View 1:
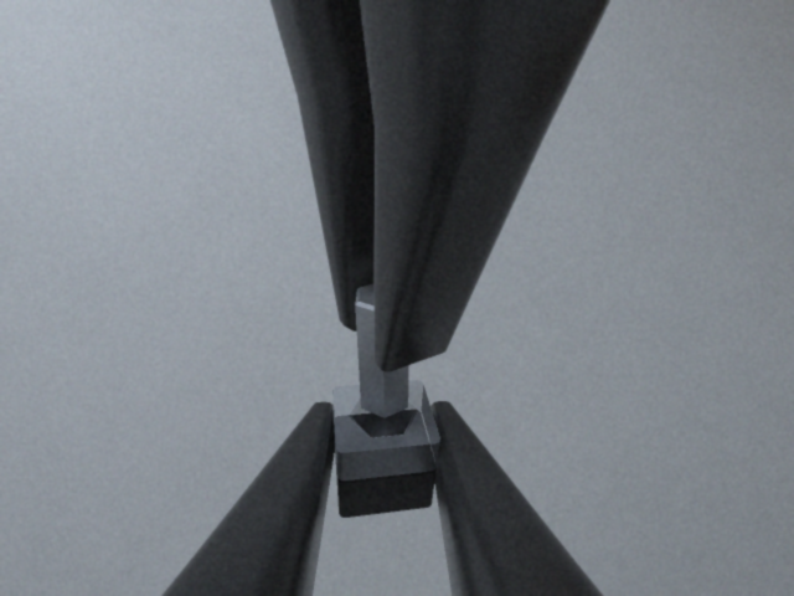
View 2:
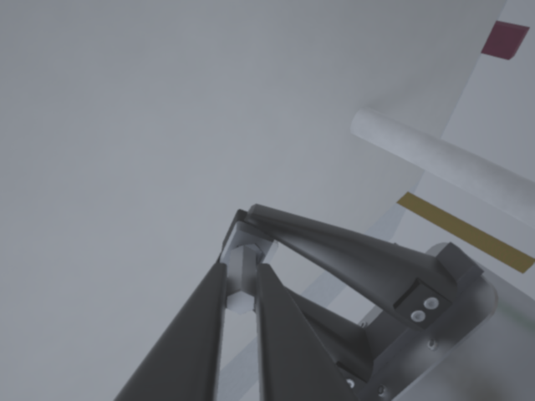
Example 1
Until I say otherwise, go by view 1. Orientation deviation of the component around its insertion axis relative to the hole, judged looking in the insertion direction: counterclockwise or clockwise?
counterclockwise

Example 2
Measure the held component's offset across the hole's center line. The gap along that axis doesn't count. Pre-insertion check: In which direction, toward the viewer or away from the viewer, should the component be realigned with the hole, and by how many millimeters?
Toward the viewer, 2.9 mm

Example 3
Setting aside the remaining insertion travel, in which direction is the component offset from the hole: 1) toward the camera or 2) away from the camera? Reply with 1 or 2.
2
